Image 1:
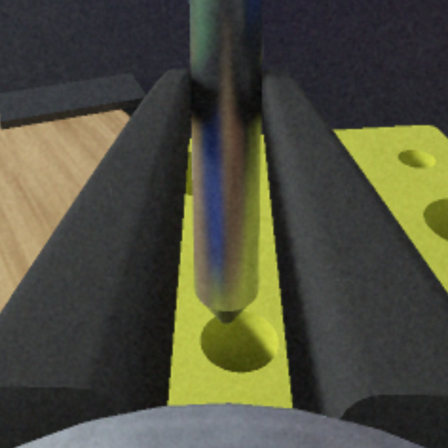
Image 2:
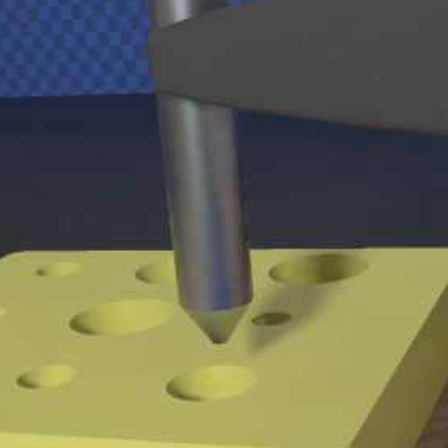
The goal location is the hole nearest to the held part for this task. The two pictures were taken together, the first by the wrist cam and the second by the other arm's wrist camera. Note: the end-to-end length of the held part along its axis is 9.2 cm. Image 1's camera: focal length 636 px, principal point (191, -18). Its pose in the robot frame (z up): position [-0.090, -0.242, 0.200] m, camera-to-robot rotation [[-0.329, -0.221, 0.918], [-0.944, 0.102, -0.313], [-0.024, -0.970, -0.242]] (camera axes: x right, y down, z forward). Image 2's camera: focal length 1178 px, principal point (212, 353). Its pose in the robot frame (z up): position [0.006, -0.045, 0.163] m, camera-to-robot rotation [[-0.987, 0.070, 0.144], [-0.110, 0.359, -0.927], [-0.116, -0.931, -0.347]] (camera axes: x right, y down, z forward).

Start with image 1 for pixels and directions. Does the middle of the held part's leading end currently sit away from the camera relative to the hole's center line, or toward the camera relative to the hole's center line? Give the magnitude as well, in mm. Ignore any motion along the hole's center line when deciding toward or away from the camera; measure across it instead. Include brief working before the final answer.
Image 1: bottom at (226, 318), hole at (239, 340)
Image 2: bottom at (220, 341), hole at (211, 382)
Let g be the gap along the axis, d the offset away from image 1's camera, and s the offset to the right in image 1
s ≈ -3.5 mm
In image 1 it looks 4.9 mm out along the axis: 0.73 g + 0.69 d + 0.01 s = 4.9
In image 2 it looks 3.1 mm across the axis (right is positive): -0.85 d + 0.52 s = 3.1
Solving: g = 12.2 mm, d = -5.8 mm
=> 5.8 mm toward

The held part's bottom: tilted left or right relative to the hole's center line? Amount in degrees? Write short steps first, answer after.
Bottom at (226, 318)
50 mm back along its center line: (226, 150)
If it were straight, that would be at (223, 148)
The difference has a component of 2.3 px right
At about 4.06 px/mm, that's 2.3 / 4.06 = 0.6 mm
Its rear end leans asin(0.6 / 50) = 1° that way, so its bottom points left
=> 1 deg left

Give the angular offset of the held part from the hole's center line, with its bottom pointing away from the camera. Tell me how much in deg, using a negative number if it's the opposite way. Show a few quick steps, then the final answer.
If it were straight, the held part would be seen about 48° from end-on
It's seen about 47° from end-on
Its rear end leans 48 - 47 = 1° toward the camera, so its bottom points away from the camera
=> 1

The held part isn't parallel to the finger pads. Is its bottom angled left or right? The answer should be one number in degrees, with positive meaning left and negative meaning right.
1

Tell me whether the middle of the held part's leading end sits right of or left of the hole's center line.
left

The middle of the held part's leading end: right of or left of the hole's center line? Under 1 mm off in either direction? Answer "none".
left
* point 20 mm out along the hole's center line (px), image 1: (238, 278)
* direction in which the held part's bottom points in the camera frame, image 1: [0.01, 0.96, 0.26]
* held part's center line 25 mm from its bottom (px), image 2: (210, 235)
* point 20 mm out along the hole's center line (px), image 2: (201, 303)
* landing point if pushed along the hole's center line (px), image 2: (226, 390)
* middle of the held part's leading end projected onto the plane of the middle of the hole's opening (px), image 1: (226, 356)

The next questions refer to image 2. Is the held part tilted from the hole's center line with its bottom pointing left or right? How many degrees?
1 deg left

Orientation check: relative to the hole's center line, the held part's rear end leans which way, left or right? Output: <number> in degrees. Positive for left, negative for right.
-1

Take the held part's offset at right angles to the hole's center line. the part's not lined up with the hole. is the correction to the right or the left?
to the left

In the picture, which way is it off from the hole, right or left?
right
